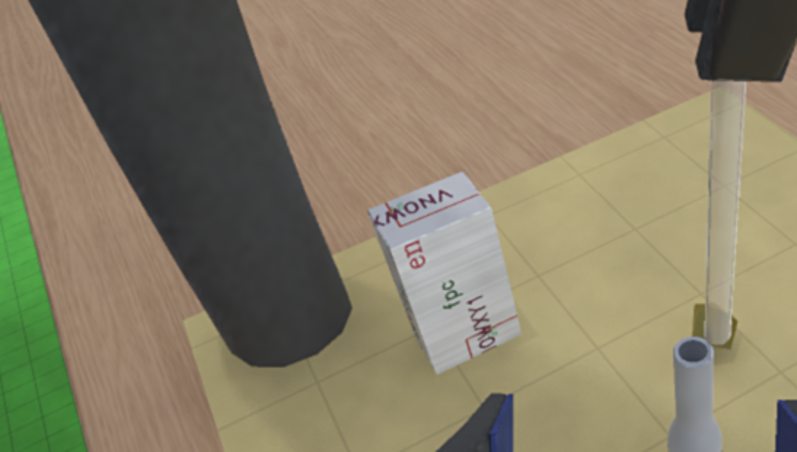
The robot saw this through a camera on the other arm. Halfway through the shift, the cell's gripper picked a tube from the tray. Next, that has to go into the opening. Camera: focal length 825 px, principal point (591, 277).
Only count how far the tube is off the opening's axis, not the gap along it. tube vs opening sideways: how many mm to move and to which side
7 mm, left
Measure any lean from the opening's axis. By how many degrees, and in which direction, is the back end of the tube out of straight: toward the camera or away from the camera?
4.8°, toward the camera
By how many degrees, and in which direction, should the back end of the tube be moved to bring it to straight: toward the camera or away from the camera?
4.8°, away from the camera
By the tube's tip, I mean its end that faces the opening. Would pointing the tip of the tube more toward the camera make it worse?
No
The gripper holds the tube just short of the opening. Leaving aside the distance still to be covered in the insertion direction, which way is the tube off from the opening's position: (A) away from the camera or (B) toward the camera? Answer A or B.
A
